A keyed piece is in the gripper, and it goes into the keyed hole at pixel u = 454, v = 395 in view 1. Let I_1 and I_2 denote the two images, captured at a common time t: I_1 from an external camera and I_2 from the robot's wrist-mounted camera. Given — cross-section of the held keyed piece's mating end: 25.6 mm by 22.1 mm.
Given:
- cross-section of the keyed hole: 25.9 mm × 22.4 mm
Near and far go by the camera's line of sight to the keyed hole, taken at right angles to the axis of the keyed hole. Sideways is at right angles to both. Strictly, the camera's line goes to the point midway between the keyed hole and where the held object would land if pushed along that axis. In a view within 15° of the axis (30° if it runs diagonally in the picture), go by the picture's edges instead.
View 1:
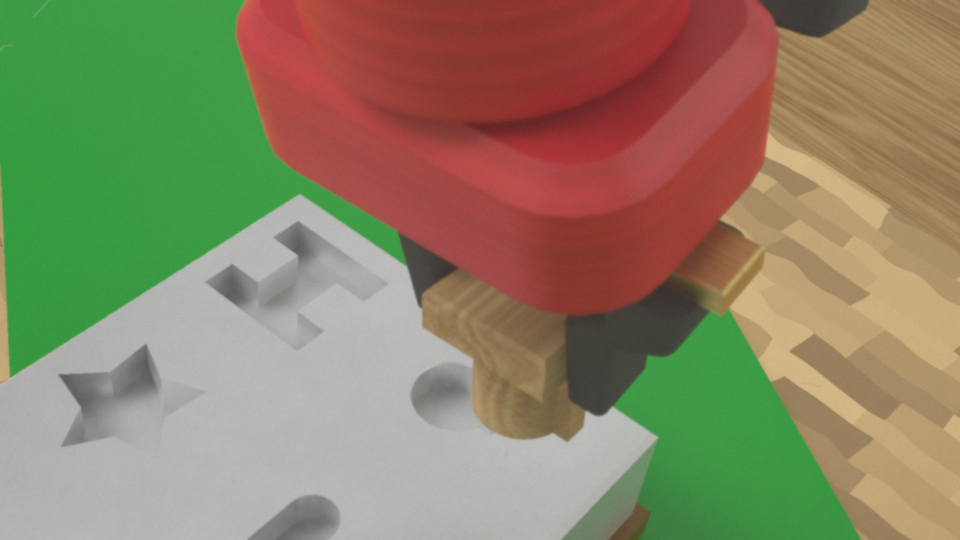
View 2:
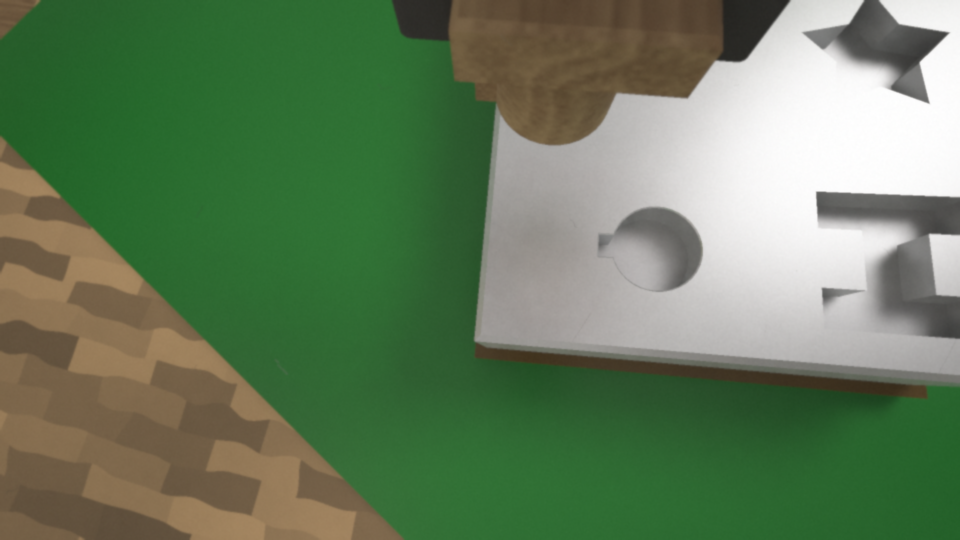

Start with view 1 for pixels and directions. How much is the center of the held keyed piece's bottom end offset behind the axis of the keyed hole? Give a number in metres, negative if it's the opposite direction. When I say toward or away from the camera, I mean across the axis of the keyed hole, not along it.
-0.0311
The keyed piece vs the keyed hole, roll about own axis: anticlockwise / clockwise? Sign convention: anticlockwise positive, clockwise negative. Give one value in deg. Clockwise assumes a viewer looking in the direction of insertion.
-1
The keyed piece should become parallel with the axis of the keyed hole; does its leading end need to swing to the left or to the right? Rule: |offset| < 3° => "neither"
Left
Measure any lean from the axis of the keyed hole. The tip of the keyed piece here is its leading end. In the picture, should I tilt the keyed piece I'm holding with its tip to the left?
Yes
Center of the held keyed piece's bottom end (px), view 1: [521, 404]
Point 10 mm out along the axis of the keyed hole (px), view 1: [458, 370]
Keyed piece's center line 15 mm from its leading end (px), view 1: [525, 356]
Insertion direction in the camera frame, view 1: [-0.11, 0.71, 0.70]
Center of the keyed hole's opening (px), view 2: [656, 248]
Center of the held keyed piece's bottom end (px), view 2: [552, 96]
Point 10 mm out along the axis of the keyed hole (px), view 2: [668, 237]
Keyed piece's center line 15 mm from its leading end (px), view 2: [564, 41]
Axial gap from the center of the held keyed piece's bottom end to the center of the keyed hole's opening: 0.0385 m
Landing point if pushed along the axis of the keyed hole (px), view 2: [545, 178]
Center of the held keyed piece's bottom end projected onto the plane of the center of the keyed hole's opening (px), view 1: [500, 506]
